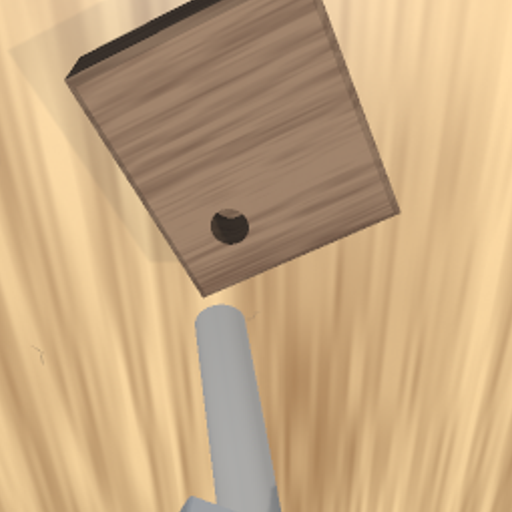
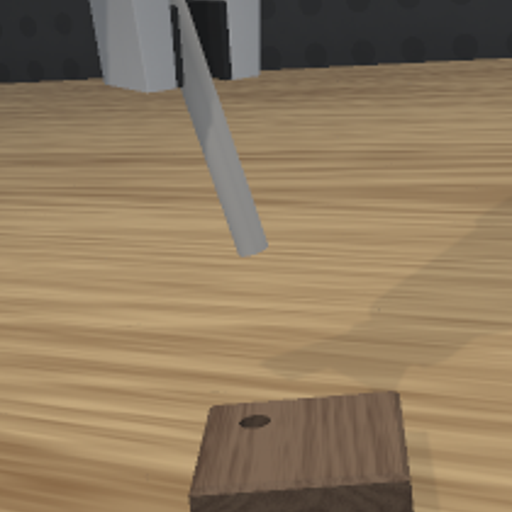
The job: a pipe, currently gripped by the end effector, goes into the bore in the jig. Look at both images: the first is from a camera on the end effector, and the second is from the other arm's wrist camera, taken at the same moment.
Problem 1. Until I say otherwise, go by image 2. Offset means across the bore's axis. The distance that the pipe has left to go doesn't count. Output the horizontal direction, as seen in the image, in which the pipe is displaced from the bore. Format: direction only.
right
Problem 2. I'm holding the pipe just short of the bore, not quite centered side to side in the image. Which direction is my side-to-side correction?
Leftward.
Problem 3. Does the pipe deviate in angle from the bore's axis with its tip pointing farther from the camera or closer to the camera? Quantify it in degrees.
1° farther
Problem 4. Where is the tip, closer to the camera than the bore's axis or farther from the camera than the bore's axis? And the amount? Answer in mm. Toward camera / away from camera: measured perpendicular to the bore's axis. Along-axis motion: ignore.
2.2 mm closer
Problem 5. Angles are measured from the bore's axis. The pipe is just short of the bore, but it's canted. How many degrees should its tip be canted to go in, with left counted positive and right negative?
+11°
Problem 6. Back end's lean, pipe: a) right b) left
b
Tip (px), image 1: (220,323)
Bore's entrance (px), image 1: (229,227)
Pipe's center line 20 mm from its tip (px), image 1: (235,423)
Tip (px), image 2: (253,249)
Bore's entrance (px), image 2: (255,421)
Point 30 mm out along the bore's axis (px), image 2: (240,309)
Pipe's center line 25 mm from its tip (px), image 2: (220,152)
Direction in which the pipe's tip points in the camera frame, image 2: [0.32, 0.91, 0.26]
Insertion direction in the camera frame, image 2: [0.13, 0.96, 0.25]
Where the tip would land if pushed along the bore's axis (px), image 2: (275,422)
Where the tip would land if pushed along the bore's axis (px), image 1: (224,201)
